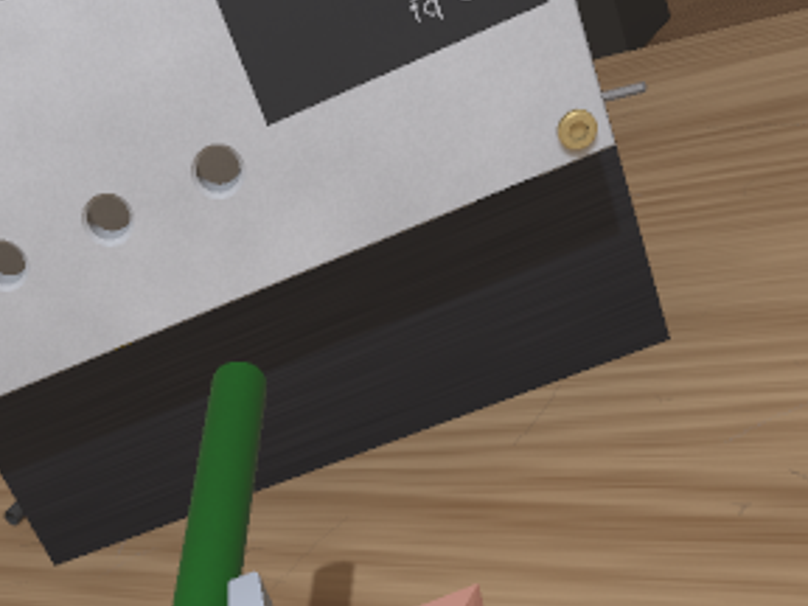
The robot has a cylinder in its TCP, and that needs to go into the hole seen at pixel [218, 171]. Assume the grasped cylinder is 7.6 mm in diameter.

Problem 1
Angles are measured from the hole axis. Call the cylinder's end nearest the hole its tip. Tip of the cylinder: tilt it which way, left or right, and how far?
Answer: 2.8° to the left
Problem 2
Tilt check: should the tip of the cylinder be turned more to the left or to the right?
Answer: left
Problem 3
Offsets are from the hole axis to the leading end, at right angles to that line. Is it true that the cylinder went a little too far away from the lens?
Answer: Yes
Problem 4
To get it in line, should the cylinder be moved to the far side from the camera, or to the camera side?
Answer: To the camera side, 7.8 mm.
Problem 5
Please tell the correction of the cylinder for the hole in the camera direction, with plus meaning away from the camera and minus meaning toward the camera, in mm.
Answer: -7.8 mm
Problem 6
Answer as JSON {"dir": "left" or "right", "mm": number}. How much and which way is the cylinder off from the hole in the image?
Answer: {"dir": "right", "mm": 6.4}
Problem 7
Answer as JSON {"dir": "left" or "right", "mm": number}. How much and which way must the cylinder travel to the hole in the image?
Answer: {"dir": "left", "mm": 6.4}
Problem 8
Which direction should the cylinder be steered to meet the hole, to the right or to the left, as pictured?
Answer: It should be steered to the left.
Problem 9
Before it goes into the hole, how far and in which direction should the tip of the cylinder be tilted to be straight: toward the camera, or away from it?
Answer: 12.5° away from the camera
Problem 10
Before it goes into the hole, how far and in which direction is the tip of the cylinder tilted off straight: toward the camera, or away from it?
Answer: 12.5° toward the camera
